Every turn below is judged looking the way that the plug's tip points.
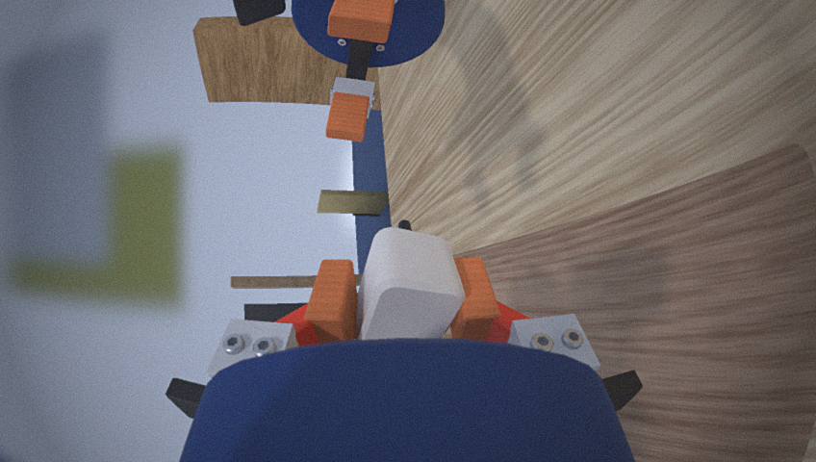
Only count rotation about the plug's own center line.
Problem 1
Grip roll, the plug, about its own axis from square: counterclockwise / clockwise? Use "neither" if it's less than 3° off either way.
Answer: clockwise
